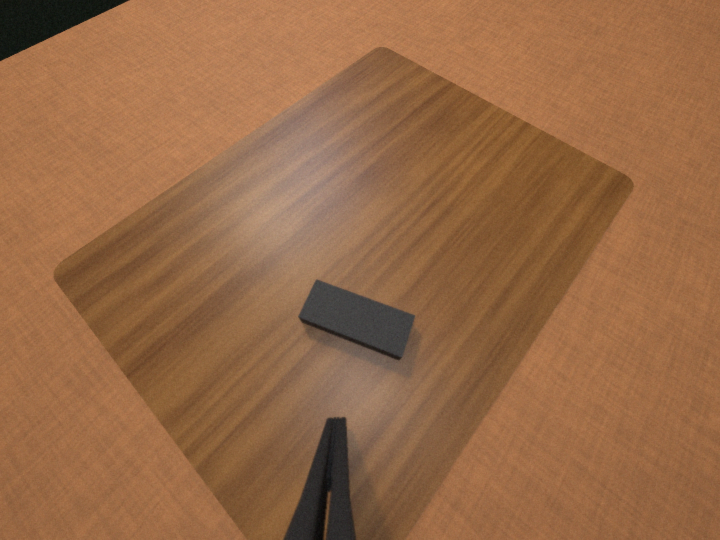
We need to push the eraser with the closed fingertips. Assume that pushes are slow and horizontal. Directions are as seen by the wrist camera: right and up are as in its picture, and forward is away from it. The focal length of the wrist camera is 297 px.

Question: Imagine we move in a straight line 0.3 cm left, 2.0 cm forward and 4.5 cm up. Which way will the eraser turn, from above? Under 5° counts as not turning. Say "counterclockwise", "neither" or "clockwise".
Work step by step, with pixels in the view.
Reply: The push goes from (336, 422) to (334, 317).
In the view, it goes mostly up.
The center of mass is at (356, 319).
The push's line passes left of the center of mass.
Pushing up, left of the center of mass, turns it clockwise.
Answer: clockwise
